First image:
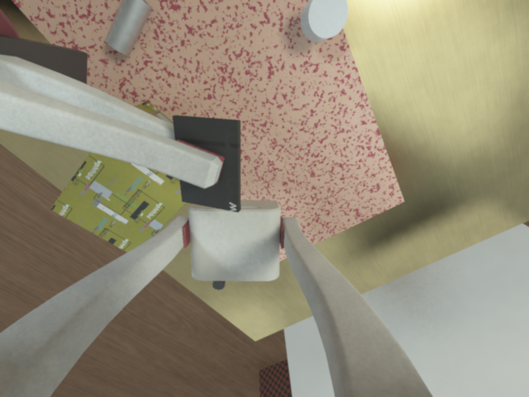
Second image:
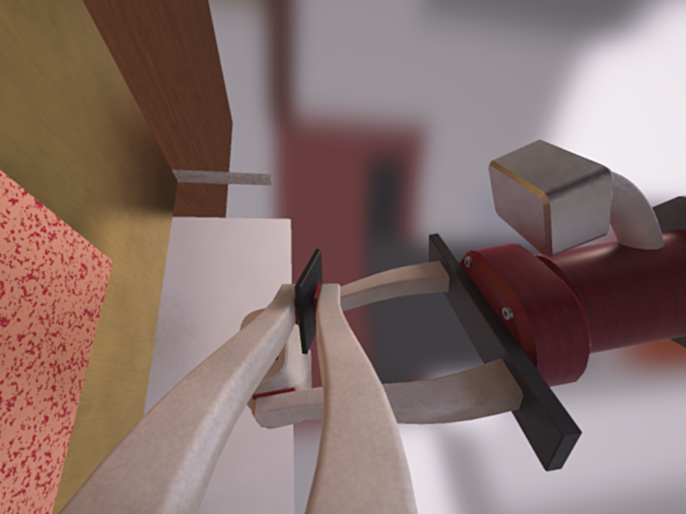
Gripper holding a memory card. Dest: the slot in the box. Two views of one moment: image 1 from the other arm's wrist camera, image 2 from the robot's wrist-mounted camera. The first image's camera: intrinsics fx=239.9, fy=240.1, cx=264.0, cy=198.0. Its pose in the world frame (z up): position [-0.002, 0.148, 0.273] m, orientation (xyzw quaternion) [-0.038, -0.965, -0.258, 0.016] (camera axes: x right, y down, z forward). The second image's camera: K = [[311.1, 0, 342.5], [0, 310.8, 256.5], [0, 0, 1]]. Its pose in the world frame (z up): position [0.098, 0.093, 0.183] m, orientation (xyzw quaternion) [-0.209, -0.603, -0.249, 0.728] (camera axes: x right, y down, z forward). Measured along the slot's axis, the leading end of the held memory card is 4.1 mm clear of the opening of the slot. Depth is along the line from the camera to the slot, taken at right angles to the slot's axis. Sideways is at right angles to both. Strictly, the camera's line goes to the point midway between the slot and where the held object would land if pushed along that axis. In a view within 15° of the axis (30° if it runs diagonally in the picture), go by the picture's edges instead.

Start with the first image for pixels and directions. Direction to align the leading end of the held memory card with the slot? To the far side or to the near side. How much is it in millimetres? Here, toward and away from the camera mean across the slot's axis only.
far side, 17 mm
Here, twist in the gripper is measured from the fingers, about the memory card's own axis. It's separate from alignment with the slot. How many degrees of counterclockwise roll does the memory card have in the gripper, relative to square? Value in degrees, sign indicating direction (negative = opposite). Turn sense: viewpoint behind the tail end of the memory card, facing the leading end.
-12
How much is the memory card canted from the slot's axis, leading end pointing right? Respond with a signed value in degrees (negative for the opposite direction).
1
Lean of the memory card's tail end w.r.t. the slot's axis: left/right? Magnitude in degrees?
left, 1 degree
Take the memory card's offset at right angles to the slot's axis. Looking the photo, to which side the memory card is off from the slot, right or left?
Left
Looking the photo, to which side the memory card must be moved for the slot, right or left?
Right
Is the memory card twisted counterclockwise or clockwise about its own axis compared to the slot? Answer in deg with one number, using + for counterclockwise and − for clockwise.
-18
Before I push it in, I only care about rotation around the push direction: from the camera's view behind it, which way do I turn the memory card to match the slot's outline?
Counterclockwise
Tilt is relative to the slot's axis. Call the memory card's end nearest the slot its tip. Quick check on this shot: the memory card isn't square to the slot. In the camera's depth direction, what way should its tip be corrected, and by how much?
Toward the camera, 14°
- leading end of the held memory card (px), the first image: (210, 206)
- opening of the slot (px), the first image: (233, 207)
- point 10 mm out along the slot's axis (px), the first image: (233, 185)
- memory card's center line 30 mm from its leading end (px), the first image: (205, 123)
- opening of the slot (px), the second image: (276, 336)
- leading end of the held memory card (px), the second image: (314, 331)
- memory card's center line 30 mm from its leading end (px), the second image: (309, 270)
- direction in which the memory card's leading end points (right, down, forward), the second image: [0.01, 0.85, 0.53]
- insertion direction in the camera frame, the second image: [0.24, 0.79, 0.56]
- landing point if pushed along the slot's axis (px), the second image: (316, 337)
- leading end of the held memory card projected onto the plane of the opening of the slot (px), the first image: (210, 216)
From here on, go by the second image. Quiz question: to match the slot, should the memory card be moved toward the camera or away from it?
Away from it
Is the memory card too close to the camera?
Yes.
